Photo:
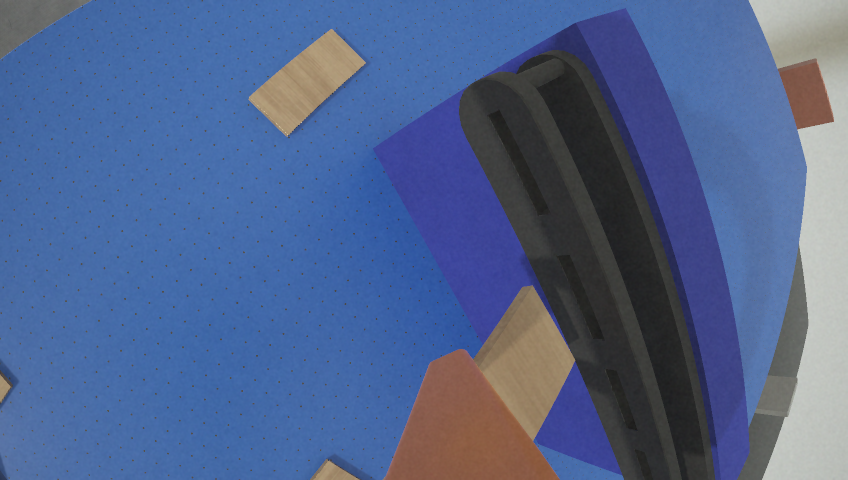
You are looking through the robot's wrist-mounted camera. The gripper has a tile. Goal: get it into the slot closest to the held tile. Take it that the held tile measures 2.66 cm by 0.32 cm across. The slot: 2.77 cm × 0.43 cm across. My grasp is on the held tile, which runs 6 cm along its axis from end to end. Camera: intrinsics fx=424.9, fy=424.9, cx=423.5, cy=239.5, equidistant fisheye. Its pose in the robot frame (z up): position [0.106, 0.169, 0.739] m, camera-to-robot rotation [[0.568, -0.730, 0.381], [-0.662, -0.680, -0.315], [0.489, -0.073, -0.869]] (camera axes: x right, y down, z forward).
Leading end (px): (550, 325)
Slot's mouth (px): (582, 299)
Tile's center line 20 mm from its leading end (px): (516, 384)
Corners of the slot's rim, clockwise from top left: (557, 256), (569, 255), (604, 339), (592, 338)
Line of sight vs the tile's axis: 52°
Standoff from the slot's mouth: 11 mm
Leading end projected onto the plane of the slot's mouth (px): (575, 298)
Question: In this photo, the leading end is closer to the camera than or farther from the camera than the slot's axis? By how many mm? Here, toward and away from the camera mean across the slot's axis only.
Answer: Farther, 2 mm
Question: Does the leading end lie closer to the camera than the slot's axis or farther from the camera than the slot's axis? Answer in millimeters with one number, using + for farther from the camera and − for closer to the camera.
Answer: 2
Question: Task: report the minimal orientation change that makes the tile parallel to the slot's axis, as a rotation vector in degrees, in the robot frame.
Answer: [-3, -11, -6]
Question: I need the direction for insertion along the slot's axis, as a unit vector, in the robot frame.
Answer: [0.96, -0.28, 0.00]
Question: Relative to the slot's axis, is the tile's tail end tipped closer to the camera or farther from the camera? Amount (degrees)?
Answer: Closer, 6°
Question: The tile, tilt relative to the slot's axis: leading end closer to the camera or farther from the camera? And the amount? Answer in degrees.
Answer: Farther, 6°
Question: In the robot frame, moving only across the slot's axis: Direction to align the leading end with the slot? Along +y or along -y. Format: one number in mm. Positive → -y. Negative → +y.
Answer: 0
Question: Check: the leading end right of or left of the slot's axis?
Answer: Left
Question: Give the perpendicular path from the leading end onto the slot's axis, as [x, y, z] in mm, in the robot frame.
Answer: [-0.1, -0.3, 2.4]
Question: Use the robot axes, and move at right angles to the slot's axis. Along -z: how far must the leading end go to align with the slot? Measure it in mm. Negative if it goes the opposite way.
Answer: -2
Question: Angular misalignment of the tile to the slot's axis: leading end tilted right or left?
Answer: Left
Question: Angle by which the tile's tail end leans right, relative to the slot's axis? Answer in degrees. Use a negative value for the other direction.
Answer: 11
